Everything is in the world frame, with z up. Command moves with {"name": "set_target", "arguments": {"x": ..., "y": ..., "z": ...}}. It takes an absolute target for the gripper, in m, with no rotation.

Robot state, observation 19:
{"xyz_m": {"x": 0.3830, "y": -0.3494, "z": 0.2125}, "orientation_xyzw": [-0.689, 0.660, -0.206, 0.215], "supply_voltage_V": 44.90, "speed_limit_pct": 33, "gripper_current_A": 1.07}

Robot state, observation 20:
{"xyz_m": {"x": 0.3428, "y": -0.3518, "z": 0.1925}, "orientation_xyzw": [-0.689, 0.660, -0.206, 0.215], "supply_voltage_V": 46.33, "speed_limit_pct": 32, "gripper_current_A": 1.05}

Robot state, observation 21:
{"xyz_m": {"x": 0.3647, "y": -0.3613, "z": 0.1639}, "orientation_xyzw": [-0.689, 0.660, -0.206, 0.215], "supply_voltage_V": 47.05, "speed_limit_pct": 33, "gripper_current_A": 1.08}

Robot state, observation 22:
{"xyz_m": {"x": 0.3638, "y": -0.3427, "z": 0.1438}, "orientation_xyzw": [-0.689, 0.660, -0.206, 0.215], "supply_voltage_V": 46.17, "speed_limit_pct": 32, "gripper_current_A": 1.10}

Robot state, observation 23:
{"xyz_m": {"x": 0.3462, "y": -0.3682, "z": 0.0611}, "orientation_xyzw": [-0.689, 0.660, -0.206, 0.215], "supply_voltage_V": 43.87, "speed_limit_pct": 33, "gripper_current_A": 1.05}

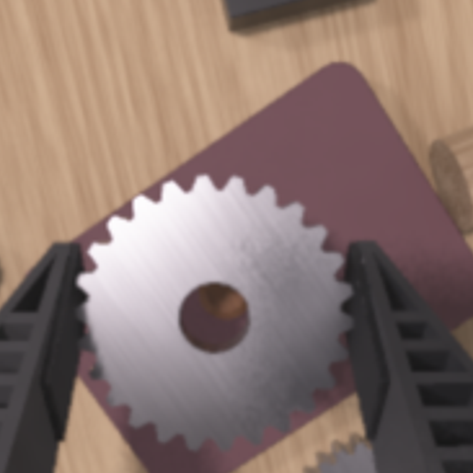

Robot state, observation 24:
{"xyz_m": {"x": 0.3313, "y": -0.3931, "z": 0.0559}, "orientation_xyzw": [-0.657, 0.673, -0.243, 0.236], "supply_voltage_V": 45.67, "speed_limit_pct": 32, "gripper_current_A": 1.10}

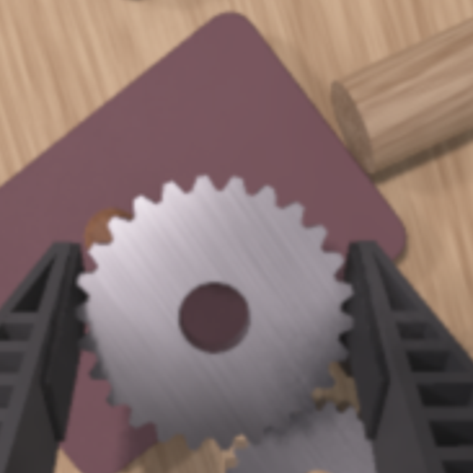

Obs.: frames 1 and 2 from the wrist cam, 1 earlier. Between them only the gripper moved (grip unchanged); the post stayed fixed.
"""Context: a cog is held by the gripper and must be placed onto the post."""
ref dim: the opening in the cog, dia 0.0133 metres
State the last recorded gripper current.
1.10 A
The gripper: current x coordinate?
0.3313
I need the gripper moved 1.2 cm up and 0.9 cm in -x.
{"name": "set_target", "arguments": {"x": 0.3223, "y": -0.3931, "z": 0.0679}}
